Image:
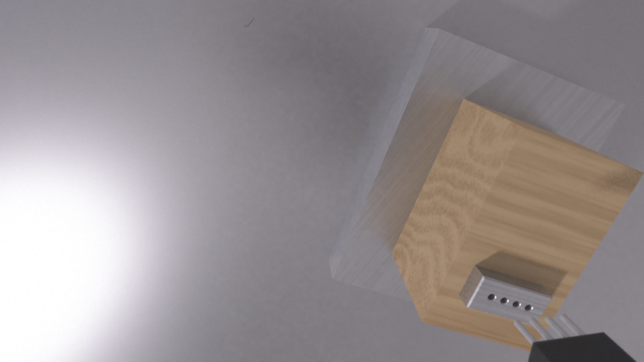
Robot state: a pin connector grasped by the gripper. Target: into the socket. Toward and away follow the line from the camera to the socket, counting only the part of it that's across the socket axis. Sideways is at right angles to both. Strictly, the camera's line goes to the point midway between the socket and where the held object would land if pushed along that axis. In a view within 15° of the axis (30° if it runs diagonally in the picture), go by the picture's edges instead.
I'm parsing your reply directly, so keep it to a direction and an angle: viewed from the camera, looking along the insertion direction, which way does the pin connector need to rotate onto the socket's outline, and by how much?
clockwise 19.3°
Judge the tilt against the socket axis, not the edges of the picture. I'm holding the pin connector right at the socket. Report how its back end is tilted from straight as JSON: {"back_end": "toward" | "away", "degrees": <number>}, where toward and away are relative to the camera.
{"back_end": "away", "degrees": 7.1}
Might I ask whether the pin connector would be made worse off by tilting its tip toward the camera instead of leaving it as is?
Yes
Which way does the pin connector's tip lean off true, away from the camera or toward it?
Toward
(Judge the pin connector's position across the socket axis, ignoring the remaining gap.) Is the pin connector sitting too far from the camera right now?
No
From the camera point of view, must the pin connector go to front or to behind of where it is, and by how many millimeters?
To behind, 8.9 mm
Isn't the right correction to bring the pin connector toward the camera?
No
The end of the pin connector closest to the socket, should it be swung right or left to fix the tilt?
It should be swung right.
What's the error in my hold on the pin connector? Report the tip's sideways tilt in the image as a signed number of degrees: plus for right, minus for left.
-3.8°
